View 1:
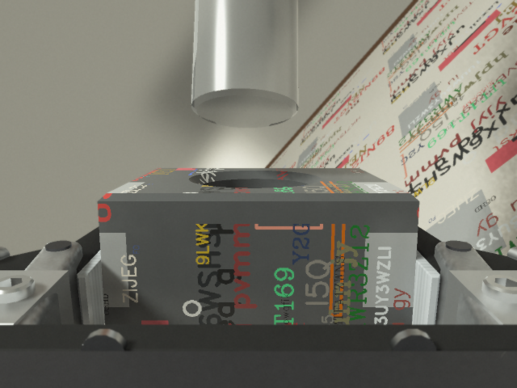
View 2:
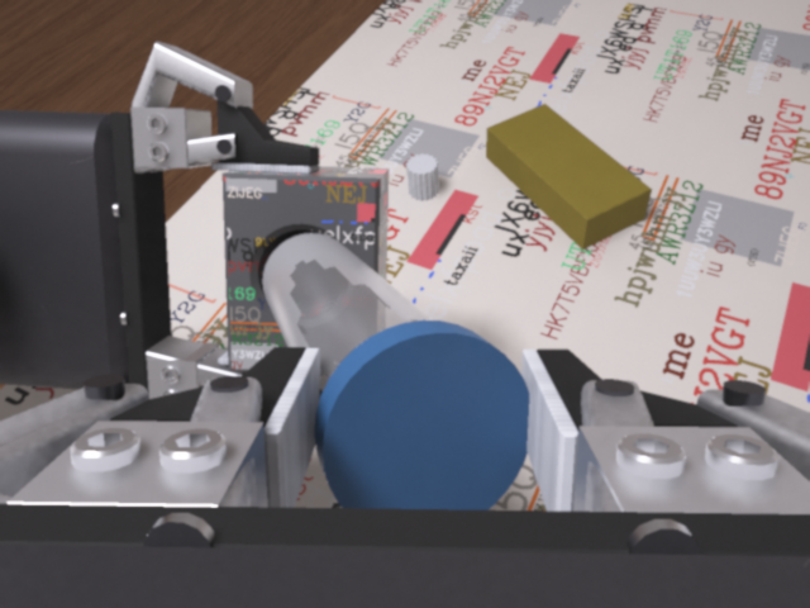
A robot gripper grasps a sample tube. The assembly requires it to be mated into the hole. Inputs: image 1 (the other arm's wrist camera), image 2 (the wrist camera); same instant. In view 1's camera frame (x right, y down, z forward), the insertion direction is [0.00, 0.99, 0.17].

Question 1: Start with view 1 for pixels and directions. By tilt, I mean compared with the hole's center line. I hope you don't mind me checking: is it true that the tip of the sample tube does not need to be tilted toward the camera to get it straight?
Yes
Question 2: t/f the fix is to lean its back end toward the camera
true
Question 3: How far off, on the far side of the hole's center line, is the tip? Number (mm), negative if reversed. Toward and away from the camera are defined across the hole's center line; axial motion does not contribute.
+4.8
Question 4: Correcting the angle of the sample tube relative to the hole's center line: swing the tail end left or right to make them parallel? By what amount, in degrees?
1° left
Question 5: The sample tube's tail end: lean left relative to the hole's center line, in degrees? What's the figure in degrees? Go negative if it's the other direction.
-1
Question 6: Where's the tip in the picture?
[244, 113]
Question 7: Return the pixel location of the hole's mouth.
[255, 178]
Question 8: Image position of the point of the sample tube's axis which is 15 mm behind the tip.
[246, 54]
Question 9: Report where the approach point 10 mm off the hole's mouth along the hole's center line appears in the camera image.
[255, 135]
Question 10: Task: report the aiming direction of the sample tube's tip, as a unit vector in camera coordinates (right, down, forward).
[-0.01, 0.99, -0.16]
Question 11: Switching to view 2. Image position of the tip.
[310, 279]
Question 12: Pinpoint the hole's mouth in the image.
[302, 276]
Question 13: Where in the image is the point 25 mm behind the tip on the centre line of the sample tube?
[328, 303]
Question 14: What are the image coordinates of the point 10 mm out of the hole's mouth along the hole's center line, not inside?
[296, 284]
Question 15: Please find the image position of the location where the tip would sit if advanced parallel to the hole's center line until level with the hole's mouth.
[318, 269]
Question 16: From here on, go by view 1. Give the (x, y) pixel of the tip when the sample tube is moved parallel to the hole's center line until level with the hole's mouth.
[245, 175]
